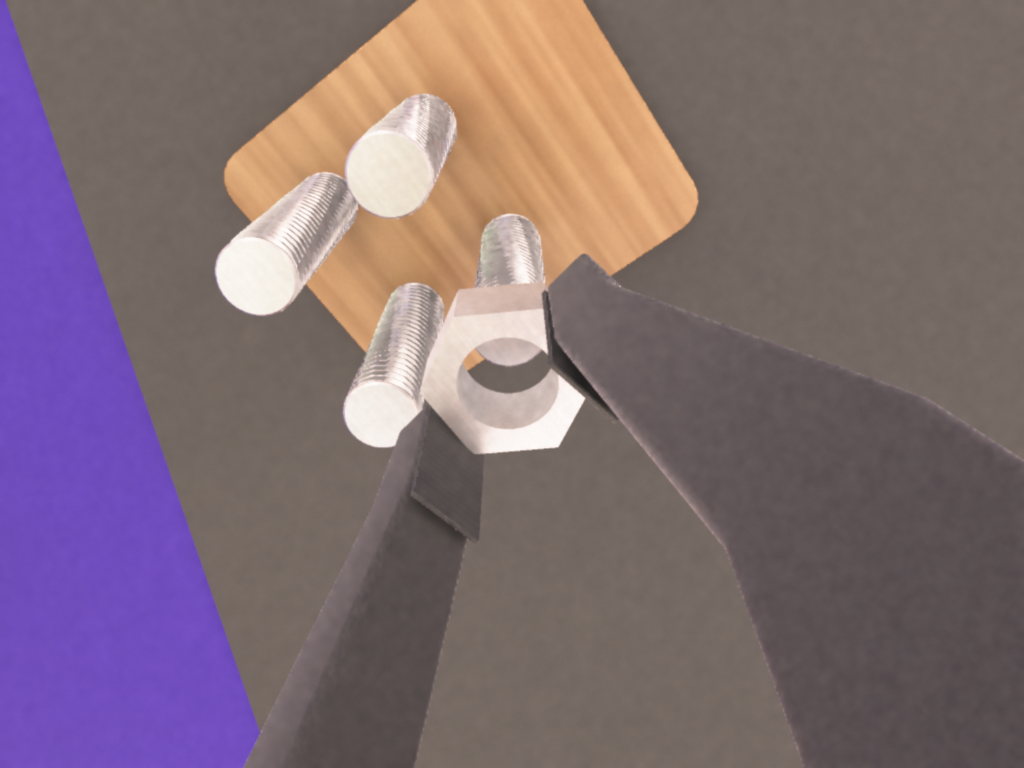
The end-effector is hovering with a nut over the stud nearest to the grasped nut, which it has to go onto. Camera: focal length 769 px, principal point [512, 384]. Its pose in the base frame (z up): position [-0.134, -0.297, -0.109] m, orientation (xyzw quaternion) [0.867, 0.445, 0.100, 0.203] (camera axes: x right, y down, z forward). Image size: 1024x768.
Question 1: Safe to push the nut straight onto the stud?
Yes. It's lined up and straight, so slide it straight on.
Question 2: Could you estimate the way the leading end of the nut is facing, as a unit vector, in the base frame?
[-0.01, 0.00, -1.00]
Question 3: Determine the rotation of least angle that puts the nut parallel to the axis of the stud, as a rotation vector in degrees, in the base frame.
[0, 0, 0]
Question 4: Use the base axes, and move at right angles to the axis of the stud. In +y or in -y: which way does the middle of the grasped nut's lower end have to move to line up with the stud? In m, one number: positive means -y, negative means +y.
-0.0001
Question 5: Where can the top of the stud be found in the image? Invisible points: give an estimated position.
[508, 331]
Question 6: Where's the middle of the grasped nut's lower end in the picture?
[508, 351]
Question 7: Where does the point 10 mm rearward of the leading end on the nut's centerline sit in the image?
[507, 384]
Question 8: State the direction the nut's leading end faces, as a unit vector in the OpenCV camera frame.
[0.00, -0.44, 0.90]
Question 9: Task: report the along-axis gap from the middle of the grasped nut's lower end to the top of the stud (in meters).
0.0069
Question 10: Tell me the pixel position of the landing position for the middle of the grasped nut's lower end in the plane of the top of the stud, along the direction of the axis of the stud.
[508, 332]
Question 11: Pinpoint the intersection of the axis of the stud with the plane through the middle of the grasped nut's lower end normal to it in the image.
[508, 350]
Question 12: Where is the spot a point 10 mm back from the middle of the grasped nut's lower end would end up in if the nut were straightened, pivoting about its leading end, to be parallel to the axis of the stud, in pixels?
[507, 383]
